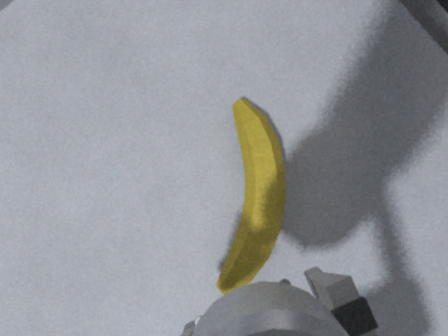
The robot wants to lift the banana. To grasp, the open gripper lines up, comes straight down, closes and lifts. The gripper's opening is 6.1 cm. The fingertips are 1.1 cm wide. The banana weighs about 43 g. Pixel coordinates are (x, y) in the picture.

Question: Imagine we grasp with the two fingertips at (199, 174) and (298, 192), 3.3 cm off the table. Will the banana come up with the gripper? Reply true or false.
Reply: false
